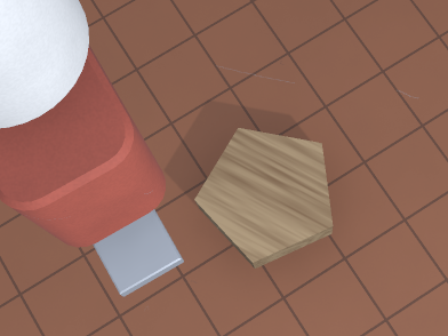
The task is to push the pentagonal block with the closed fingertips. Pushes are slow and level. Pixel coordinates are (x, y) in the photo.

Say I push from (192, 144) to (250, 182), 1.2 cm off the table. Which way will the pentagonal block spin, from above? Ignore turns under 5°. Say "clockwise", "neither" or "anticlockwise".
neither
